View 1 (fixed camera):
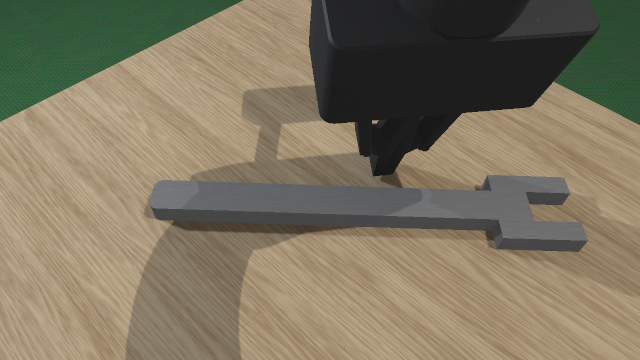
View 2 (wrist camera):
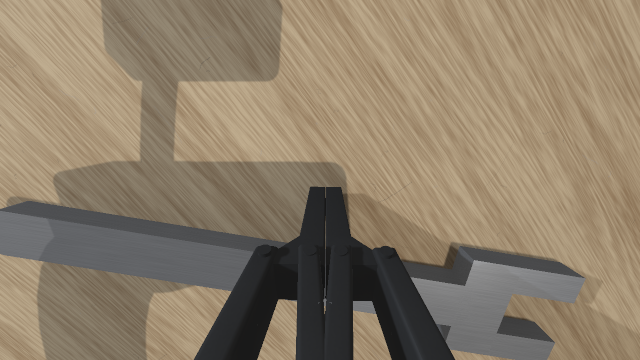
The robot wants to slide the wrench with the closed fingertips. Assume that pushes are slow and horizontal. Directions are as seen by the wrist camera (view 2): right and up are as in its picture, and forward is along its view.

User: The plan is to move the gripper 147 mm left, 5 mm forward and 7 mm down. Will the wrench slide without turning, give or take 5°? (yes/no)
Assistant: yes

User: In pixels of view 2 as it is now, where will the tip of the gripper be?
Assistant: [43, 215]

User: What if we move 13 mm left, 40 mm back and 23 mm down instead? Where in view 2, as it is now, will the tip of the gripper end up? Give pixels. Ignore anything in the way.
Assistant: [290, 278]

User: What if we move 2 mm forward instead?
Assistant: [325, 201]
